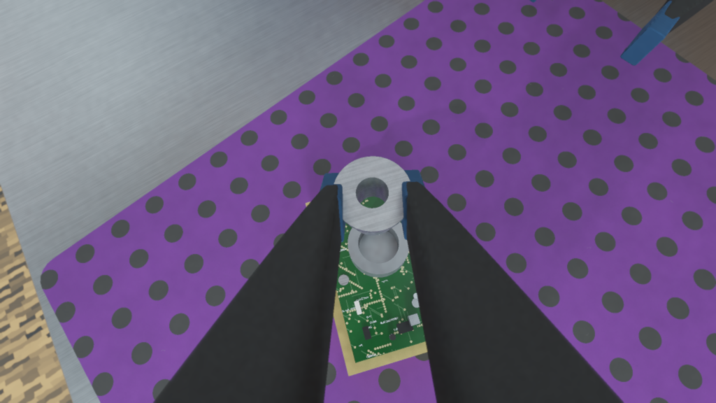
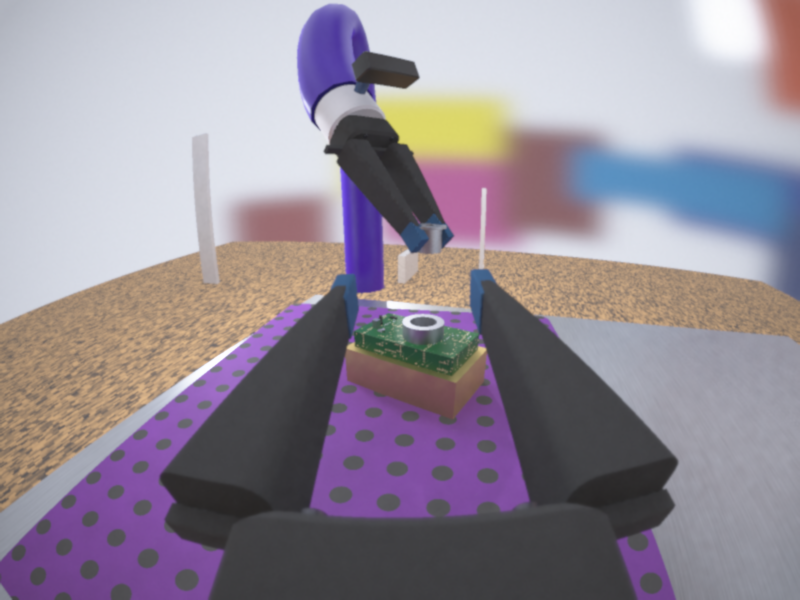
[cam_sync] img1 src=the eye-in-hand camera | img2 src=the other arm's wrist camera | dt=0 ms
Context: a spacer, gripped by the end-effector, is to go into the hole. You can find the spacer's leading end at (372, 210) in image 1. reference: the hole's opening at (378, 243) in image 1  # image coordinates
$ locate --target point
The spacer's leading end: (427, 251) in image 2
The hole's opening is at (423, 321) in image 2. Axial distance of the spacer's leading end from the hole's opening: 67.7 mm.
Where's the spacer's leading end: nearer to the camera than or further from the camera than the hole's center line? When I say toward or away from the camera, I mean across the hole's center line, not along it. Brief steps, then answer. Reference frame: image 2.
Image 2: lower end at (427, 251), hole at (423, 321)
Image 1: lower end at (372, 210), hole at (378, 243)
Let g be the gap along the axis, d the offset away from image 2's camera, and s the offset to the right in image 2
s ≈ 3.0 mm
In image 2 it looks 63.5 mm out along the axis: 0.93 g + 0.38 d = 63.5
In image 1 it looks 15.2 mm out along the axis: 0.22 g - 0.75 d + 0.63 s = 15.2
Solving: g = 67.4 mm, d = 2.0 mm
Answer: further
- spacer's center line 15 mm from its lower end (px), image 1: (372, 199)
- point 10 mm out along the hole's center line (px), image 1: (378, 239)
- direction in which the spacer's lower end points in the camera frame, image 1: [0.05, 0.33, 0.94]
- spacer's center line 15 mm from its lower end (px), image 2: (428, 235)
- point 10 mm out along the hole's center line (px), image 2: (423, 311)
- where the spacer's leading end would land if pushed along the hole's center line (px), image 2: (426, 320)
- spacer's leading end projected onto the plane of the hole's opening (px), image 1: (372, 242)
